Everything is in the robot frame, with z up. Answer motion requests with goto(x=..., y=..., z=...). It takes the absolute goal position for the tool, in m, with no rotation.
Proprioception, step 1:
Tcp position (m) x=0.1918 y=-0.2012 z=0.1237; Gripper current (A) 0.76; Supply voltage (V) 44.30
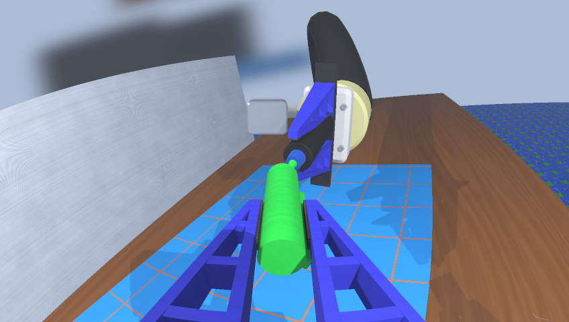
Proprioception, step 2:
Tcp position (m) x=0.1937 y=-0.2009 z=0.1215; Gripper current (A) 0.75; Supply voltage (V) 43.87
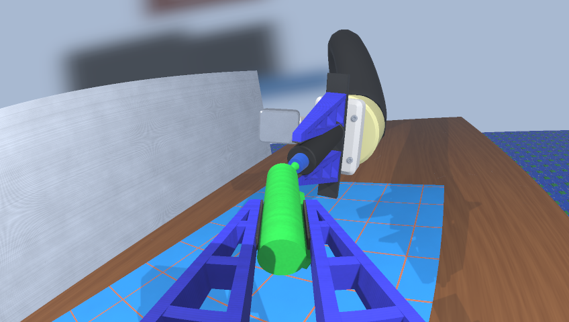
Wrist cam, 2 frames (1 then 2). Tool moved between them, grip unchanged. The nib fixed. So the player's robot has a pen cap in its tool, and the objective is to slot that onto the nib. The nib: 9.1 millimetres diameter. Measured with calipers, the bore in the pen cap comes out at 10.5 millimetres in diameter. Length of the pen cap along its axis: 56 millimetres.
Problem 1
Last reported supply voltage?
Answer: 43.87 V
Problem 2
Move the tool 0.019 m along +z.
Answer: goto(x=0.1937, y=-0.2009, z=0.1405)
